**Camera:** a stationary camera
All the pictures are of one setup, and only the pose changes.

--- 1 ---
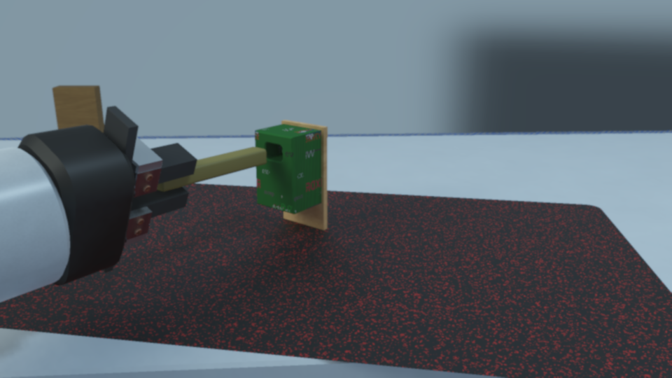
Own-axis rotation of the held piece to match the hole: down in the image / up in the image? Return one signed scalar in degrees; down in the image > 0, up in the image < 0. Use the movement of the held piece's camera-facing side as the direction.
0.3
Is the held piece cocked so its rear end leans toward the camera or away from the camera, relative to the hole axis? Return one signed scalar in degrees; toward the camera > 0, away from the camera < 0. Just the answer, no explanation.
-1.8
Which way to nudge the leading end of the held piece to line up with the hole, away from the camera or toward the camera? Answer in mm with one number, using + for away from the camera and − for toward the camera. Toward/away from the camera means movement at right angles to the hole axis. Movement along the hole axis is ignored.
-3.5
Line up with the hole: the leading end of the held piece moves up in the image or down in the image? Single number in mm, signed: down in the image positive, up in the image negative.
0.7
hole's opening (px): [273, 152]

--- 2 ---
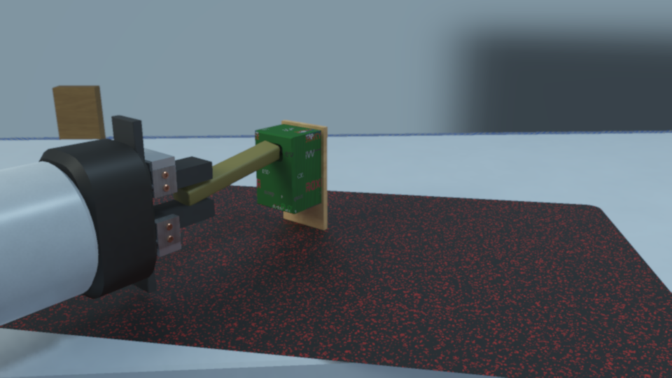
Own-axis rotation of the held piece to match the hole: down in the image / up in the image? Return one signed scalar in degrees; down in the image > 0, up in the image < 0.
-11.6
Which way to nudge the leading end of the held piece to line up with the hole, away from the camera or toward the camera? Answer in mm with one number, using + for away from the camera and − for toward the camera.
0.7
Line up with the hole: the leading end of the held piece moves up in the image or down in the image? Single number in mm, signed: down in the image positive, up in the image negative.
2.1
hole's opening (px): [273, 152]

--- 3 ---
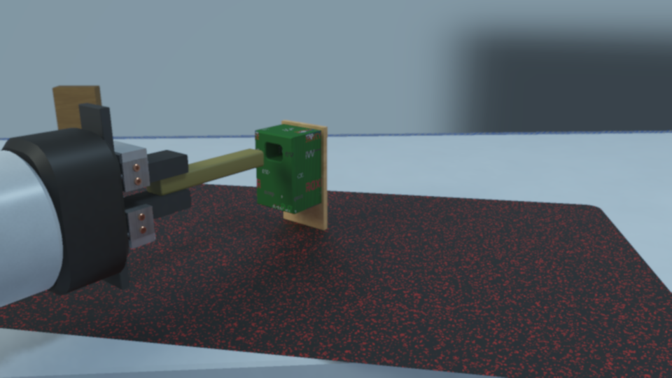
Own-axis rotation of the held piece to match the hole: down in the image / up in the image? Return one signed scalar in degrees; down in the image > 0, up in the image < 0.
0.0
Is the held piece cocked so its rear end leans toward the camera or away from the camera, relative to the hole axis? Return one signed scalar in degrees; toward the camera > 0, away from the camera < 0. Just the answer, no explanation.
0.0
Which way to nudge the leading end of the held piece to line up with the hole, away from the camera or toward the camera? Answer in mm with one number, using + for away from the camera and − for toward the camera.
0.0
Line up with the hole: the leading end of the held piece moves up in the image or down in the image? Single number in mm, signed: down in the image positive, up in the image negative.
0.0
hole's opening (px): [273, 152]

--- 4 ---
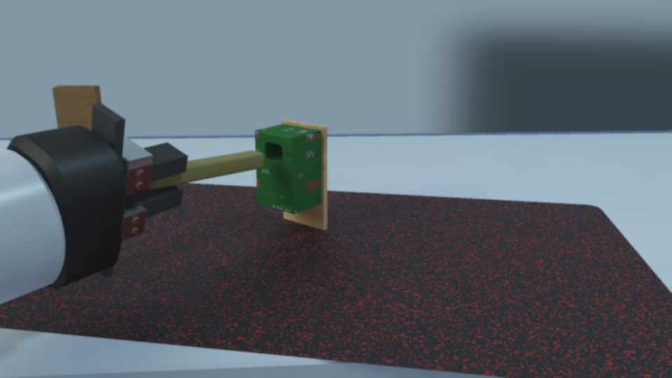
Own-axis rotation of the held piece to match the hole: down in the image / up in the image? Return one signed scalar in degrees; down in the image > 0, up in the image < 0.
0.4
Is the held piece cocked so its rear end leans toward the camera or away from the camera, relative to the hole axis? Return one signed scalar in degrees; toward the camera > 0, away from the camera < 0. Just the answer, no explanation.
-5.0
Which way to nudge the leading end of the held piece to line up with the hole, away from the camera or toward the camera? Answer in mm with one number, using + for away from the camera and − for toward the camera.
-2.5
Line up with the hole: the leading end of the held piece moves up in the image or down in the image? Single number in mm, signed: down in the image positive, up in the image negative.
-1.6
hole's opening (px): [273, 152]

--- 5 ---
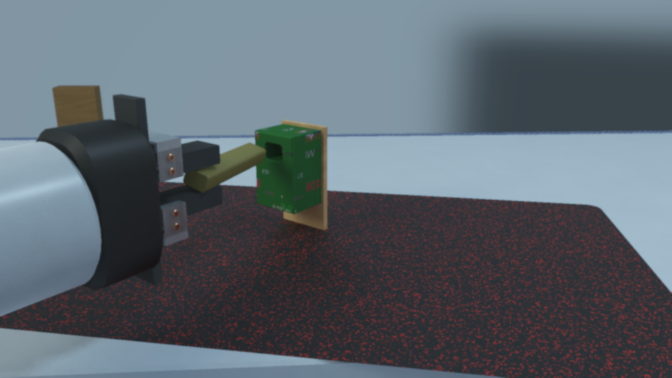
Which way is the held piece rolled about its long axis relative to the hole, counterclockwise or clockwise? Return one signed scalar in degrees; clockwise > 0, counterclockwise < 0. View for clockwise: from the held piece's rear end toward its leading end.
19.9
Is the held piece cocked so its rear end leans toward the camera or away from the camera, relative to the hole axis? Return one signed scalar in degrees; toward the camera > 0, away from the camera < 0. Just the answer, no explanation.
21.4
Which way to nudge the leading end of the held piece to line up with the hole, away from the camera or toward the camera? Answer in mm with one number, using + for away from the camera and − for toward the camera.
-3.9
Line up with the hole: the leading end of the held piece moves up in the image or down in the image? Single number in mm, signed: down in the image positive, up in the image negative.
3.4
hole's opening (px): [273, 152]

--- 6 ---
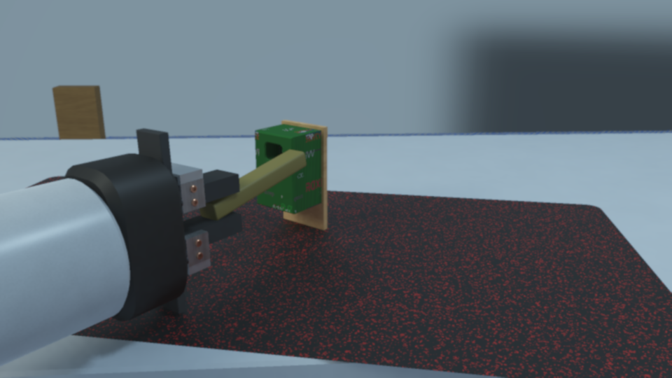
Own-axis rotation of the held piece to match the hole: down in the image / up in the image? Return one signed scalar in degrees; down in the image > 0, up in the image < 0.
0.7
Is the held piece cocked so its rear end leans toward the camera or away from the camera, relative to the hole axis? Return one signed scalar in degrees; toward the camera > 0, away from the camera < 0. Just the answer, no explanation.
-2.4
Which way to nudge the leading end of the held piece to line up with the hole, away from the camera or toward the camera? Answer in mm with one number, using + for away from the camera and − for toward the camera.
25.2
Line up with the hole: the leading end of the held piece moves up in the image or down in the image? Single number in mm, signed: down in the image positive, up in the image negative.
-8.8
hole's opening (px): [273, 152]

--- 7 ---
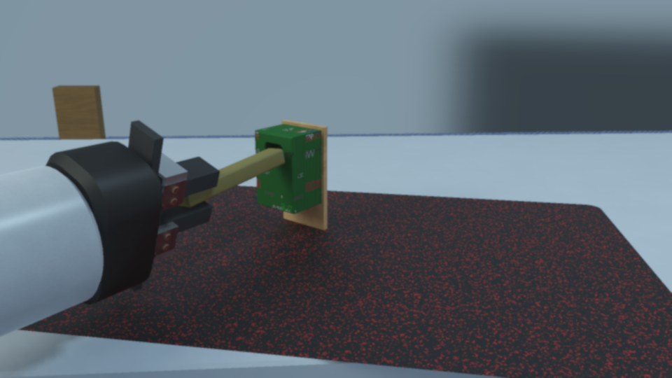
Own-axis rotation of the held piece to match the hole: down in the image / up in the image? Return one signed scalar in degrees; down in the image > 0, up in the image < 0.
6.1
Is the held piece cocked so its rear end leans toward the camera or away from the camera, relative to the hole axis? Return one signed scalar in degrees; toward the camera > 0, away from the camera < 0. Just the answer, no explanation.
-2.1
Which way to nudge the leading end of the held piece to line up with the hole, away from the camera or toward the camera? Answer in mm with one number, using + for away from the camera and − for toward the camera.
7.4
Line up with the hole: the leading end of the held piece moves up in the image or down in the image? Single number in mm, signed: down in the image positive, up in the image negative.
-3.1
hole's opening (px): [273, 152]

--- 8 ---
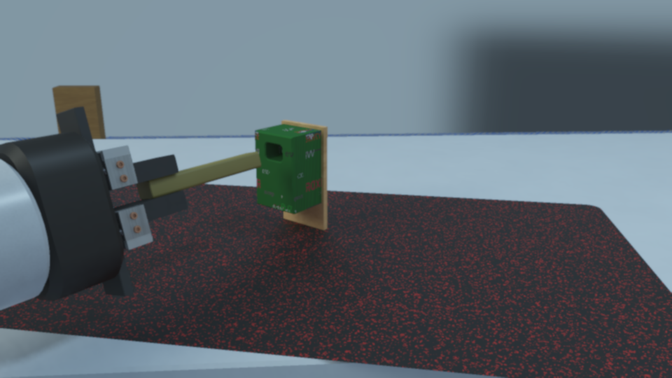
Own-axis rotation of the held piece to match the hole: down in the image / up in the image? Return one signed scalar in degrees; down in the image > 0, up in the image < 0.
15.1
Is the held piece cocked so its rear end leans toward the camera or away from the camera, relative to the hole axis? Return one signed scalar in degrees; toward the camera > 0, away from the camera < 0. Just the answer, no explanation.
-2.5
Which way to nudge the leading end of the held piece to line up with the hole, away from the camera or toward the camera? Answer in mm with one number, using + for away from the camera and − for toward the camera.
3.6
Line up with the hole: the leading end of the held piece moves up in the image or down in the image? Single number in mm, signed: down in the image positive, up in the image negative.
-1.5
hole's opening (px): [273, 152]
